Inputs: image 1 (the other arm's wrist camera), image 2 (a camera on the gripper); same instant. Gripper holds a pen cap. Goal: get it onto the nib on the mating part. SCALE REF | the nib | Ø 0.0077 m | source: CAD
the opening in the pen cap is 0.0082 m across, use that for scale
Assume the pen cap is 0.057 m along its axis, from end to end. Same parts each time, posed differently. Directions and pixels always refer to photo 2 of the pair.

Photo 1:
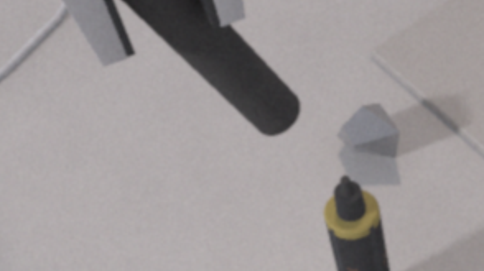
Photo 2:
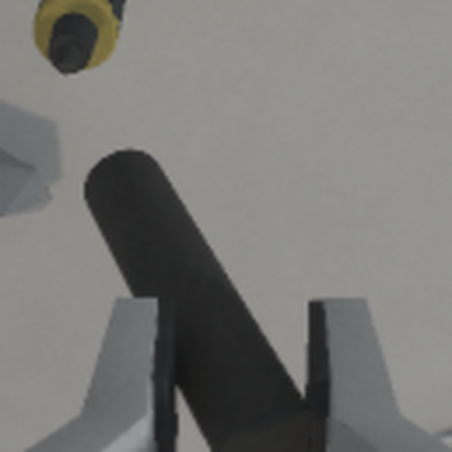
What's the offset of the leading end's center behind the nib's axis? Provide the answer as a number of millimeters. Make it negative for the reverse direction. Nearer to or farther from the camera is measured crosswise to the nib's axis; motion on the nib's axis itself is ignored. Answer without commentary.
5.8

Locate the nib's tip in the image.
[65, 68]

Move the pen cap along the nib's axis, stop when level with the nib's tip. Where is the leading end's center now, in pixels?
[133, 116]

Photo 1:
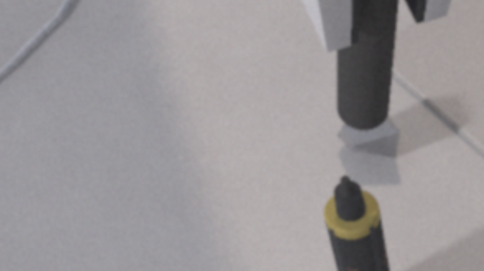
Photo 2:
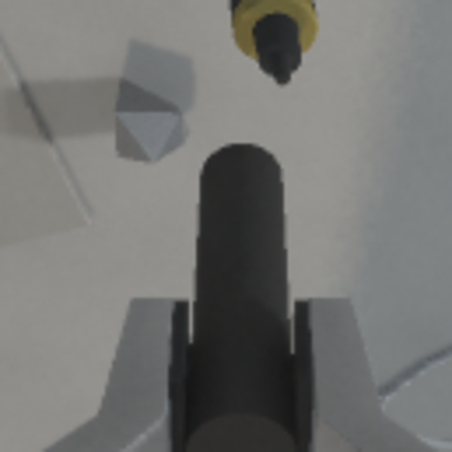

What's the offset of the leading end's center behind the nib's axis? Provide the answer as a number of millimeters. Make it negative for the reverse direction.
0.5

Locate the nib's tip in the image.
[282, 80]

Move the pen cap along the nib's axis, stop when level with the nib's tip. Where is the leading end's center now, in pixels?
[233, 88]
